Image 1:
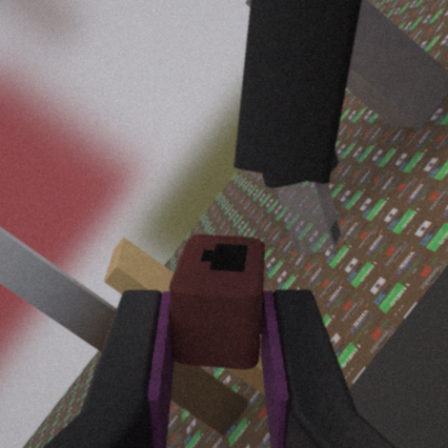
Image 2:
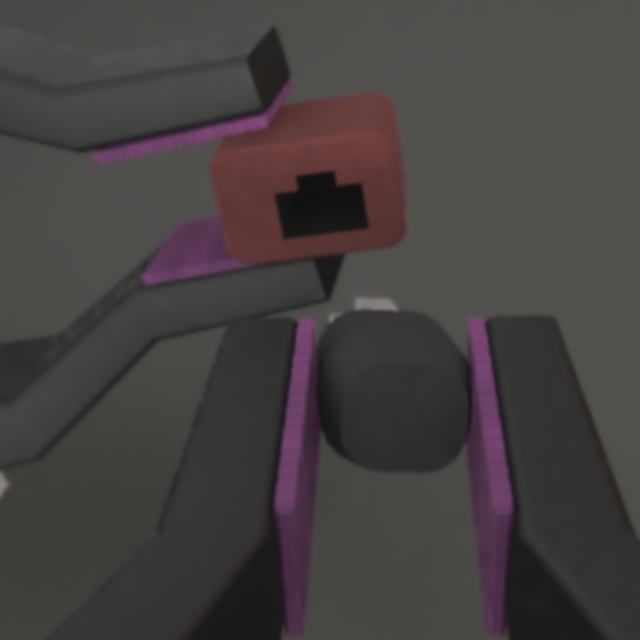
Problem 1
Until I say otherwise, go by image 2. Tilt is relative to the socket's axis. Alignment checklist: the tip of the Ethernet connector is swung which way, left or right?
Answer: left
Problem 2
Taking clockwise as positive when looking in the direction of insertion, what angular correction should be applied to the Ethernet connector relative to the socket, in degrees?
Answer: -13°
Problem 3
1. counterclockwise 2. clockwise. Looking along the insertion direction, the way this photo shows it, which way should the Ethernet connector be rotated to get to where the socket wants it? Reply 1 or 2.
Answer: 1
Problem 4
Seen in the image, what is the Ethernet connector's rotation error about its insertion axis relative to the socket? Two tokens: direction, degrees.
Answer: clockwise 13
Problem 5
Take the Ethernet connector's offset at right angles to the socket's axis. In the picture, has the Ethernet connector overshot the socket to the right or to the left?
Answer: It has overshot to the right.
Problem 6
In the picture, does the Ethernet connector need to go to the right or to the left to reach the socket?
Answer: It needs to go to the left.
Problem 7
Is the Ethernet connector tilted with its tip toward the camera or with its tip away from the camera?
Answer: It's tilted 21° with its tip away from the camera.
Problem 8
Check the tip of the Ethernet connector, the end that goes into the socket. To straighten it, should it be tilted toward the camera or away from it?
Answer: Toward the camera
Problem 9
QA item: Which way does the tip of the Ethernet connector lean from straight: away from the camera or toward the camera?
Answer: The tip leans 21° away from the camera.
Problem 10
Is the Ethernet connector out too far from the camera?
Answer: Yes
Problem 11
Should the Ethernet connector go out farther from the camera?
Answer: No
